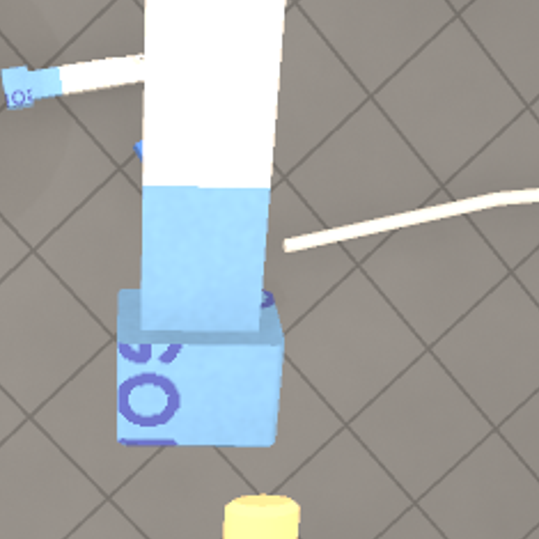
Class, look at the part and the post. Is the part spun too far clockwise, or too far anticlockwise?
clockwise
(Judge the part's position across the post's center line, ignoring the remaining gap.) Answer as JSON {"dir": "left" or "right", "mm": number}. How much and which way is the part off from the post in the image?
{"dir": "left", "mm": 5.1}
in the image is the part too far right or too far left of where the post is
too far left
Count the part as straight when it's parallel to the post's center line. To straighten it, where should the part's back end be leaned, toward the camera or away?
It should be leaned away from the camera.
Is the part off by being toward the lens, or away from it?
Away from the lens, 9.4 mm.
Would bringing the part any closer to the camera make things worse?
No
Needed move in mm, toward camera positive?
9.4 mm
